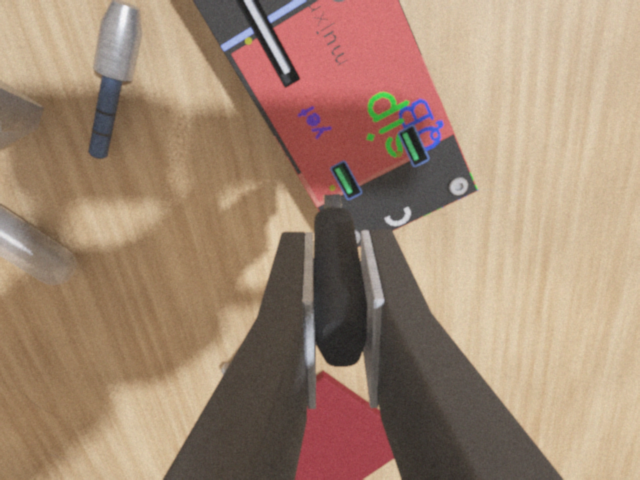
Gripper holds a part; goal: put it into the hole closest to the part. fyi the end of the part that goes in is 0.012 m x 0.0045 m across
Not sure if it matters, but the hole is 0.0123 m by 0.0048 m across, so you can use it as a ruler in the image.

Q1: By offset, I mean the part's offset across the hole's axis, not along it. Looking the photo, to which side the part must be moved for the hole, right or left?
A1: Right
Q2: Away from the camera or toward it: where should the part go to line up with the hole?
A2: Away from it
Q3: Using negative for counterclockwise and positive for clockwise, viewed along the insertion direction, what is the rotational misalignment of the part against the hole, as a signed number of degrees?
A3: +27°
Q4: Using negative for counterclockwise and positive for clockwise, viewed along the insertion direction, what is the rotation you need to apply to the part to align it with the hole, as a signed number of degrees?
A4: -27°
